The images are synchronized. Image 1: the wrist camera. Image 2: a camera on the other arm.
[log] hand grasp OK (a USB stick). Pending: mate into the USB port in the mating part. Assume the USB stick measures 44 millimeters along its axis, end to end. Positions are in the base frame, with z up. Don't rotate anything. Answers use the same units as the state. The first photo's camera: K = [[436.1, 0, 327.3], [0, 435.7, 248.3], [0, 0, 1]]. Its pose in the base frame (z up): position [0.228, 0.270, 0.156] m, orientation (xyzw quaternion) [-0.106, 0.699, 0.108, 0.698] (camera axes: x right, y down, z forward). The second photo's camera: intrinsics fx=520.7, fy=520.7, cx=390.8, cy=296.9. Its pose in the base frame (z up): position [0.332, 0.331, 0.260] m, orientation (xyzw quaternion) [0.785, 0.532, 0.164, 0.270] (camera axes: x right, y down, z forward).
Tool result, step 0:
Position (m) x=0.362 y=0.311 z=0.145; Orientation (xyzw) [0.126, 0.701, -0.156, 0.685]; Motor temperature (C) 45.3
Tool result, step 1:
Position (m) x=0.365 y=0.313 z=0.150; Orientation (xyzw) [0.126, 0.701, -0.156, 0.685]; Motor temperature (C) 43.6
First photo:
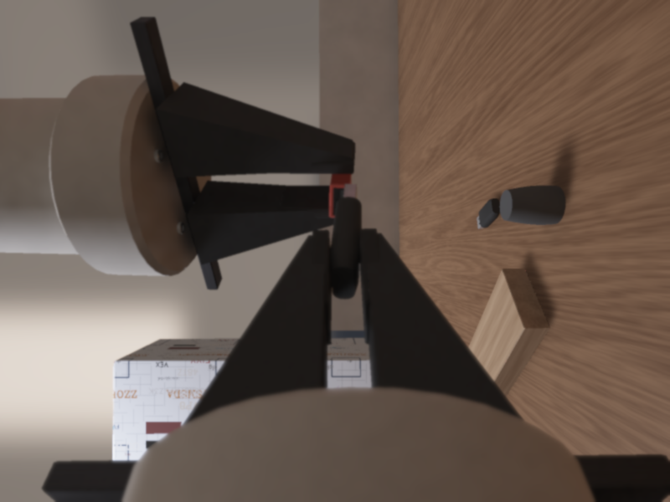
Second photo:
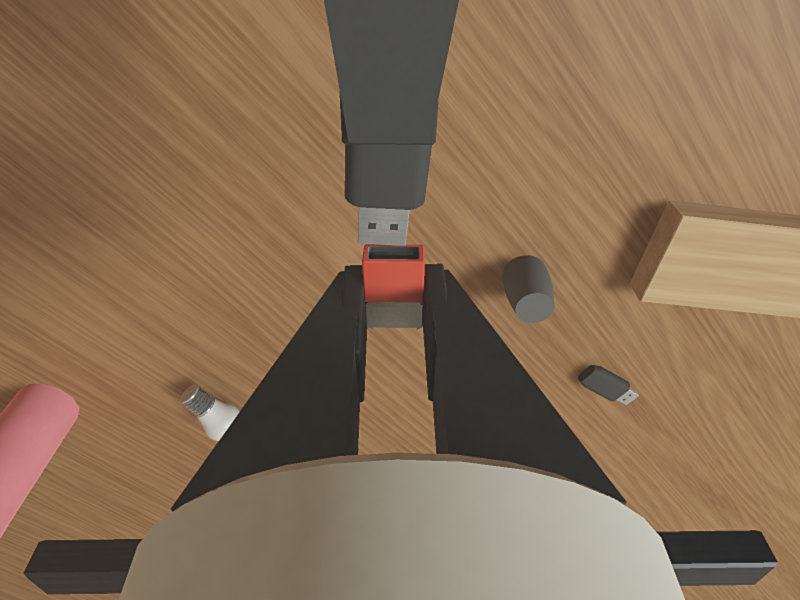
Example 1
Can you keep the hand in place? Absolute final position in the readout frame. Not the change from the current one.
x=0.365 y=0.313 z=0.150
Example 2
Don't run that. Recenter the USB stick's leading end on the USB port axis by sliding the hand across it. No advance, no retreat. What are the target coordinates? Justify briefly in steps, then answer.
Now at x=0.365 y=0.313 z=0.150
Move by x=0.001 y=0.003 z=0.004
x: 0.365 + 0.001 = 0.366
y: 0.313 + 0.003 = 0.316
z: 0.150 + 0.004 = 0.154
=> x=0.366 y=0.316 z=0.154
